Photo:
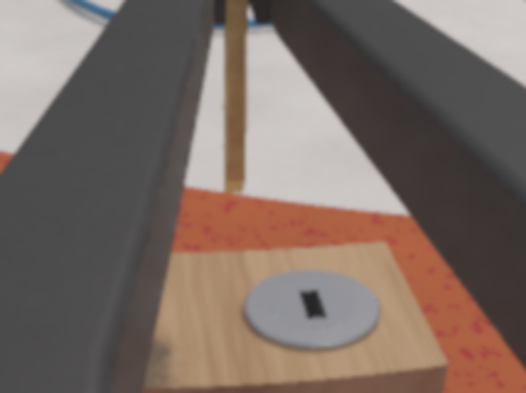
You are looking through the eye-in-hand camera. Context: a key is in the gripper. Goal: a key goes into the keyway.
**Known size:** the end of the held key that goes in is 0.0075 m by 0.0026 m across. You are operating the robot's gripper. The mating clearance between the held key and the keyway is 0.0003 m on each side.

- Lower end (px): [233, 189]
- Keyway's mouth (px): [312, 304]
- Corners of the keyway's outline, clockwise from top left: [298, 291], [317, 290], [327, 317], [307, 319]
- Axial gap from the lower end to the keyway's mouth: 24.7 mm
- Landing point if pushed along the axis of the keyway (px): [227, 325]
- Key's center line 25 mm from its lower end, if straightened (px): [238, 25]
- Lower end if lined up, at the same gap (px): [324, 171]
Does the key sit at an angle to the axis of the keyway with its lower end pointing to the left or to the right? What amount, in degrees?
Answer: Right, 1.2 deg
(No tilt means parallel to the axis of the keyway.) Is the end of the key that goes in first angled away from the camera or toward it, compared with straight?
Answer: toward
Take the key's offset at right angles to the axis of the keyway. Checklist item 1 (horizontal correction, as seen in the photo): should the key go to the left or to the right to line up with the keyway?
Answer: Right
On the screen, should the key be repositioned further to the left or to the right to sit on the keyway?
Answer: It should be repositioned further to the right.
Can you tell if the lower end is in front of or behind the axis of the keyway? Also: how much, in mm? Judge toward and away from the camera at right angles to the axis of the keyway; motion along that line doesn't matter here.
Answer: In front, 6.9 mm
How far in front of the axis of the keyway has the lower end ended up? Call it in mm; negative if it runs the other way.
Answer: 6.9
